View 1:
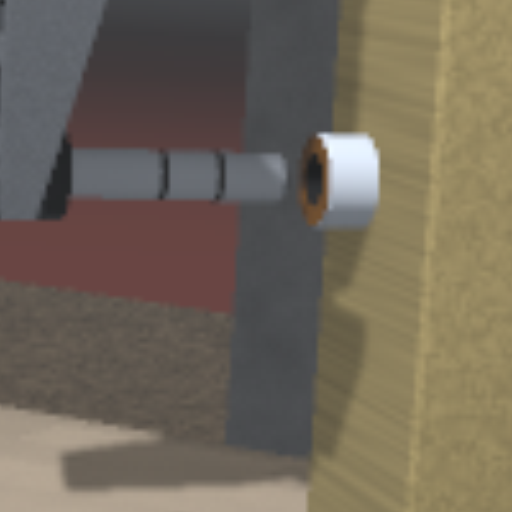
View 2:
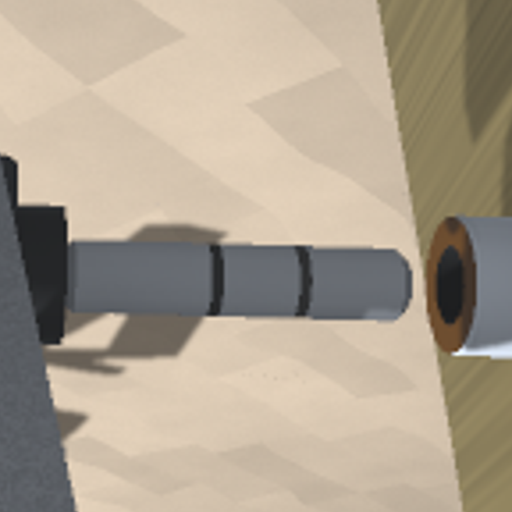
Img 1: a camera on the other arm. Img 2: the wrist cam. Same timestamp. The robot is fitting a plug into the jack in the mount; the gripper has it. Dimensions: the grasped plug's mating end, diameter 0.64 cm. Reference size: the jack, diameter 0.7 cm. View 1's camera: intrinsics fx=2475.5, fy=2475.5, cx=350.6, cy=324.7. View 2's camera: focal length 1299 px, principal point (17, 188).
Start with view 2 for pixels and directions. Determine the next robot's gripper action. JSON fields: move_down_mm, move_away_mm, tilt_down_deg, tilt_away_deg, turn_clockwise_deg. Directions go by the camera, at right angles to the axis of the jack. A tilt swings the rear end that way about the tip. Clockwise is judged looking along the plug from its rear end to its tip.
{"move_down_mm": -0.1, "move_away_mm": 0.2, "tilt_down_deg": 0, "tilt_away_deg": 0, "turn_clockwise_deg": 0}
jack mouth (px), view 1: (314, 180)
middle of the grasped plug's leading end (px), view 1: (284, 178)
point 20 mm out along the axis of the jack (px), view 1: (167, 176)
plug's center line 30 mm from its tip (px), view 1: (60, 172)
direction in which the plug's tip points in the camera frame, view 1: [0.93, 0.00, 0.36]
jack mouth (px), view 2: (450, 285)
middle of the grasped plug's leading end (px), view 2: (404, 285)
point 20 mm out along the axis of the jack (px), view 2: (223, 278)
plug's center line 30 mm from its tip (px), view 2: (61, 275)
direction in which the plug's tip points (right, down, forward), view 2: [1.00, 0.03, 0.04]
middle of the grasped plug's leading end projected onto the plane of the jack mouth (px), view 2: (450, 286)
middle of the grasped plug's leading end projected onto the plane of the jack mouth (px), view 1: (314, 179)
